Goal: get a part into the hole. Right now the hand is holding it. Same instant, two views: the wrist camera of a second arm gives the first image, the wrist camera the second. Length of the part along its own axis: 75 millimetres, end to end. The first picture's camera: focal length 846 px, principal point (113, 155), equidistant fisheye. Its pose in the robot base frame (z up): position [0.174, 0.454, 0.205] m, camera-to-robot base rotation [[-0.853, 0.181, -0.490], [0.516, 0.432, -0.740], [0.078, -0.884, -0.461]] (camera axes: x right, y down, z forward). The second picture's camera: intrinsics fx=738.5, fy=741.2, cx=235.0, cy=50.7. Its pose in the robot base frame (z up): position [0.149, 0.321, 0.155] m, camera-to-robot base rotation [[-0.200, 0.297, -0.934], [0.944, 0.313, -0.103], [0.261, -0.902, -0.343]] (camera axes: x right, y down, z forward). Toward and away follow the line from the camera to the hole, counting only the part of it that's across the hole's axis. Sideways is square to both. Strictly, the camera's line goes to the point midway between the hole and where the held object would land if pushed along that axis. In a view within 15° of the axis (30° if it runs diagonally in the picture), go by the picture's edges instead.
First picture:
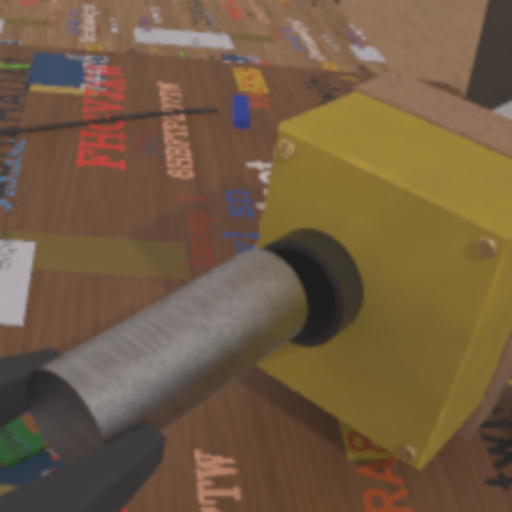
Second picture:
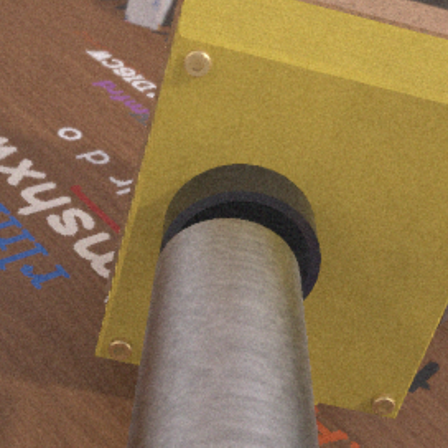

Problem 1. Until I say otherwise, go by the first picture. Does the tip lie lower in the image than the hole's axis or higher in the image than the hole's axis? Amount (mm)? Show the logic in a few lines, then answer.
Tip at (266, 295), hole at (295, 294)
Gap along the axis ≈ 10.4 mm
Pushed straight in, it lands at (287, 281)
Its miss has a component of 15.0 px toward the top of the picture
Scale that way ≈ 3.39 px/mm
Offset = 15.0 / 3.39 = 4.4 mm
Final answer: 4.4 mm higher

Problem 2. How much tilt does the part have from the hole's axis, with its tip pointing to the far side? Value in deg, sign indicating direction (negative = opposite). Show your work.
If it were straight, the part would be seen about 45° from end-on
It's seen about 47° from end-on
Its back end leans 47 - 45 = 2° to the far side, so its tip points to the near side
Final answer: -2

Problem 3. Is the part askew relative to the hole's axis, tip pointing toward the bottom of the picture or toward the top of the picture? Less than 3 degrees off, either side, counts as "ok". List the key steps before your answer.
Tip at (266, 295)
50 mm back along its center line: (142, 375)
If it were straight, that would be at (142, 370)
The difference has a component of 3.6 px toward the bottom of the picture
At about 4.02 px/mm, that's 3.6 / 4.02 = 0.9 mm
Its back end leans asin(0.9 / 50) = 1° that way, so its tip points toward the top of the picture
Final answer: ok
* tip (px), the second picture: (227, 279)
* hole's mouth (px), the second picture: (240, 261)
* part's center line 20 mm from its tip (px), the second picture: (225, 358)
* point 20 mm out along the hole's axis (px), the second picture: (240, 329)
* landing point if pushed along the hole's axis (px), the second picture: (227, 247)
